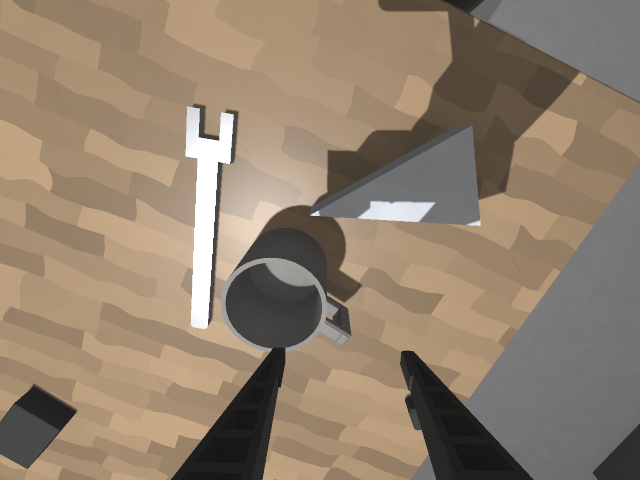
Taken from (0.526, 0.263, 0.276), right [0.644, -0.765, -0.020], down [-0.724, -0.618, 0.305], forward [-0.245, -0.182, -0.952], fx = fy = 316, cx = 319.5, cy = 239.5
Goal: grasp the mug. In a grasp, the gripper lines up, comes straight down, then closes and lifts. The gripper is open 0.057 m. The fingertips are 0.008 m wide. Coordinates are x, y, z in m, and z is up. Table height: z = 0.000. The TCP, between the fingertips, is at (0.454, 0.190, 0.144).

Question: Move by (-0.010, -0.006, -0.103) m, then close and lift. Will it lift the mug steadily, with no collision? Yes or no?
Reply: Yes

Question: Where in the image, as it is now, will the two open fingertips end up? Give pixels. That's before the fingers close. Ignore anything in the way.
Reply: (299, 284) and (368, 285)

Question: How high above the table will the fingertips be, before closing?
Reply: 0.041 m
